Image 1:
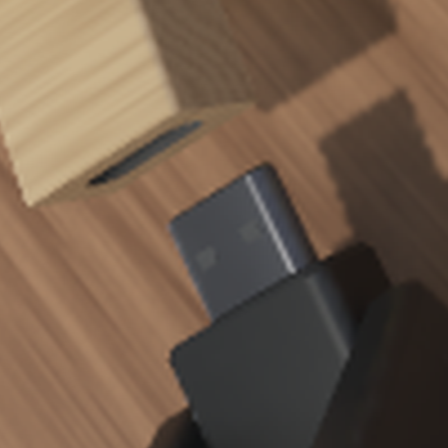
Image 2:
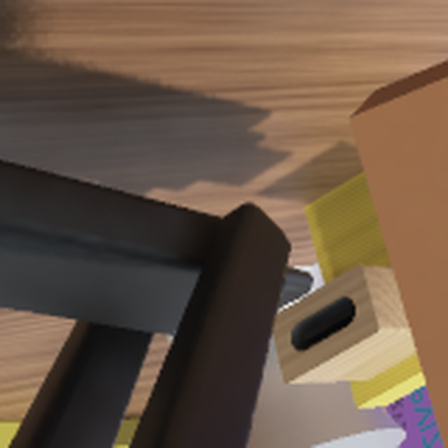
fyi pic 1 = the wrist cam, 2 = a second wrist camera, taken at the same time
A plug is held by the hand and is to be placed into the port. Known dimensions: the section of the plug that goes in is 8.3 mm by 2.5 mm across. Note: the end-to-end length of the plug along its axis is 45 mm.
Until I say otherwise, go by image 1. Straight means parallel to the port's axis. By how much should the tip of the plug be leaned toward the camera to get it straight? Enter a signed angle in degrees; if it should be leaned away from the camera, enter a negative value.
-5°
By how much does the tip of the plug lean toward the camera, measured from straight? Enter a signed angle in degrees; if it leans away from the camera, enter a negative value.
5°
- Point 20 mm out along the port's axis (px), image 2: (187, 322)
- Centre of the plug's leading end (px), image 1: (218, 191)
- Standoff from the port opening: 3.5 mm
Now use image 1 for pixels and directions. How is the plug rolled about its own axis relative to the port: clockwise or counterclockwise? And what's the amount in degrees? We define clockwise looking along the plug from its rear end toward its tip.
Clockwise, 1°
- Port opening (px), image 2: (322, 324)
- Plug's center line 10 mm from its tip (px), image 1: (288, 339)
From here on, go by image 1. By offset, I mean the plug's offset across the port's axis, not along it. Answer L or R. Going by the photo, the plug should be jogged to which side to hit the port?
L
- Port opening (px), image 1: (144, 154)
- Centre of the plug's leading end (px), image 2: (284, 295)
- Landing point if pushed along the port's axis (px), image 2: (306, 296)
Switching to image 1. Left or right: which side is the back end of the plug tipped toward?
Right
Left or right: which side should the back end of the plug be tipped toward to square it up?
Left
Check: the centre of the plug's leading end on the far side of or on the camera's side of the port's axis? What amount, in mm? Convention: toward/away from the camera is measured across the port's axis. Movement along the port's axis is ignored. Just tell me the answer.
Far side, 1.9 mm
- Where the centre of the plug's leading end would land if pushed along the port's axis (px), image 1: (199, 139)
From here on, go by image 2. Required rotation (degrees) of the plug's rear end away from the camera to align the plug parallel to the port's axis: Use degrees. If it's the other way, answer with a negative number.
-3
